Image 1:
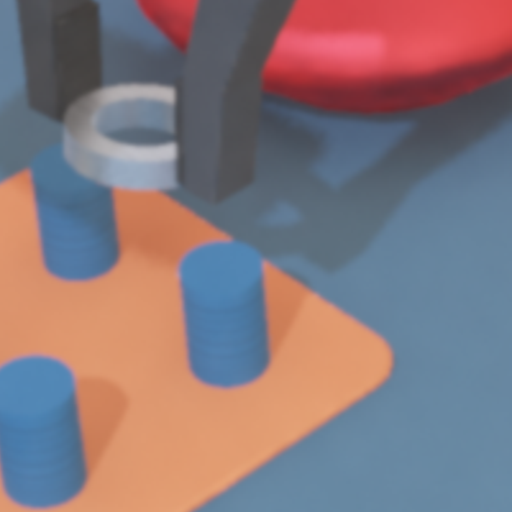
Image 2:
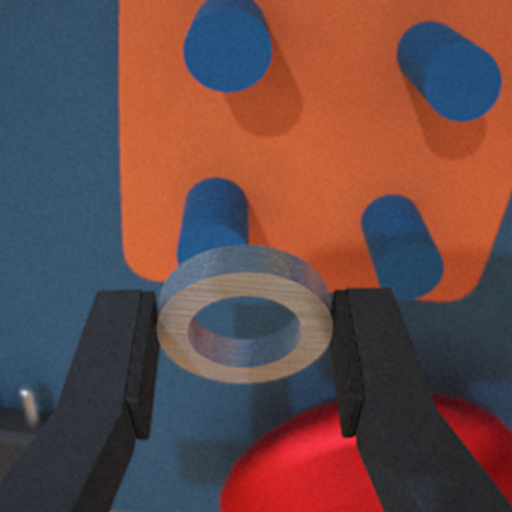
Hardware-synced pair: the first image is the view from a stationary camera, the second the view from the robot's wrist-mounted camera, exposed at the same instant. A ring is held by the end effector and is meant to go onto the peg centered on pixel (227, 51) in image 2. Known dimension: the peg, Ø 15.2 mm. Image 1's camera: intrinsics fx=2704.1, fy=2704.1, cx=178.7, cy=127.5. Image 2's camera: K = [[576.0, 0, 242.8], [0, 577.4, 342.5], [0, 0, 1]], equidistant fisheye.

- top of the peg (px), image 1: (30, 384)
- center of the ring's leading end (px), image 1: (142, 151)
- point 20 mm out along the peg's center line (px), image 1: (16, 294)
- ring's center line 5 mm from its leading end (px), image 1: (143, 126)
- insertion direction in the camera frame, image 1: [0.08, 0.80, 0.59]
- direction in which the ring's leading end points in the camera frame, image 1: [-0.04, 0.88, 0.48]
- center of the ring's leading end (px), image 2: (244, 305)
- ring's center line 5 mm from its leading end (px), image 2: (244, 330)
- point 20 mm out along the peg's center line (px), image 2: (224, 83)
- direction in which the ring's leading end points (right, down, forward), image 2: [-0.01, -0.80, 0.61]
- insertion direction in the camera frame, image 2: [0.00, -0.67, 0.74]
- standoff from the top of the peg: 0.0285 m
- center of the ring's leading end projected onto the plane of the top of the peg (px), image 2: (243, 215)
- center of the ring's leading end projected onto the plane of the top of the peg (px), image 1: (156, 280)

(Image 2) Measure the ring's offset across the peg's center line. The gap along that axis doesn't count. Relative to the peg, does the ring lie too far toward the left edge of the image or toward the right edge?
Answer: It lies too far toward the right edge.

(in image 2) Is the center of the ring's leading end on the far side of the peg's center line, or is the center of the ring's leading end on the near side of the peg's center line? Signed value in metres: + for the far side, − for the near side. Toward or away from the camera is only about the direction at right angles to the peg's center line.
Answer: 0.0329

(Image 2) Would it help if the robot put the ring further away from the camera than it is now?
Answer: No

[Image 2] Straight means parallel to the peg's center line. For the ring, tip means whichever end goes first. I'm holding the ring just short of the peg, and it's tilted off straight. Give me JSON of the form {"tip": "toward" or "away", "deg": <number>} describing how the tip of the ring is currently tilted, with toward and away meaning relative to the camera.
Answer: {"tip": "toward", "deg": 10}

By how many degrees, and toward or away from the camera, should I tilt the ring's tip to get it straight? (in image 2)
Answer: 10 degrees, away from the camera.

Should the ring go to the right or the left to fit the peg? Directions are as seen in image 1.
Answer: It should go to the left.
